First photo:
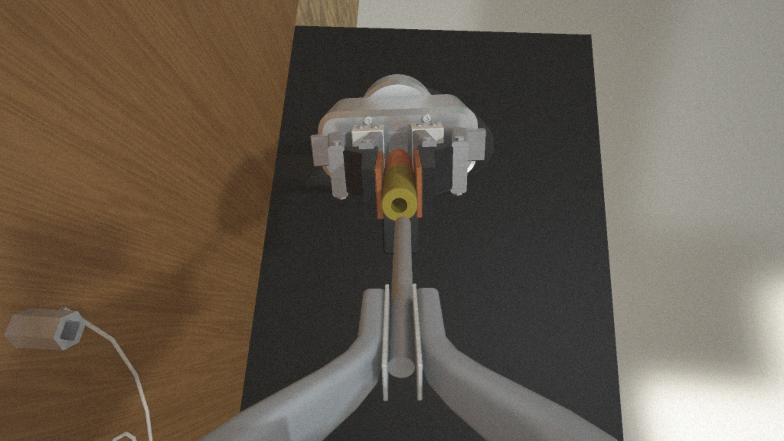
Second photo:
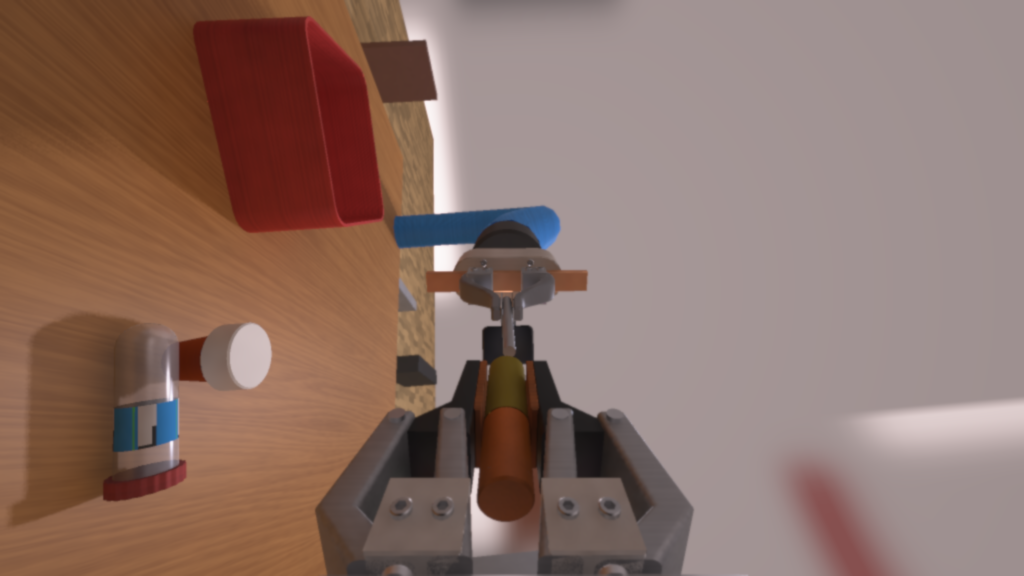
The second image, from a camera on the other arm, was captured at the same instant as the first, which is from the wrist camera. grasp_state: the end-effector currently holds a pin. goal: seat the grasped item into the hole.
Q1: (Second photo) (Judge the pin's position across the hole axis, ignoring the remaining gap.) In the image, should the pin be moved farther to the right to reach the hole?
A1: No
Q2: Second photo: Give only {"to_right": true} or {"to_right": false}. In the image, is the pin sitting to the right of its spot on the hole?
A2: {"to_right": true}
